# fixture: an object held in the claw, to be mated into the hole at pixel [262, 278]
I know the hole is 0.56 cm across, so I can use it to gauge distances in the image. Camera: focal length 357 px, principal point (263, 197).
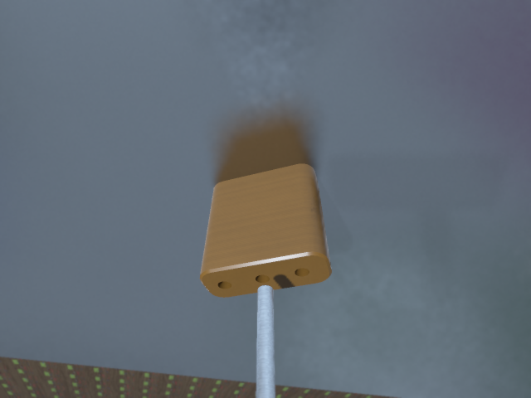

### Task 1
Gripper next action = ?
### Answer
Move the object 1.1 mm left and 11.6 mm away from the camera. Then slide it straight in.
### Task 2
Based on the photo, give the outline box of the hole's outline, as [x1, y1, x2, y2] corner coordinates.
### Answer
[255, 274, 269, 282]
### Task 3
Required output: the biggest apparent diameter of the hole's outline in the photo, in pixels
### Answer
14 px
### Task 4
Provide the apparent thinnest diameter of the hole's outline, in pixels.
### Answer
8 px
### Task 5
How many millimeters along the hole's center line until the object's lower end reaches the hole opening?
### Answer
11.5 mm
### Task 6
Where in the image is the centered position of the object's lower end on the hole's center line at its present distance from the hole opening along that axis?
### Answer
(262, 305)
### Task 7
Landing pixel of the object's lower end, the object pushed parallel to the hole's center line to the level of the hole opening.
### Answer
(265, 261)
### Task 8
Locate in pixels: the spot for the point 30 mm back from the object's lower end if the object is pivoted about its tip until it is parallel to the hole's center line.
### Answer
(265, 379)
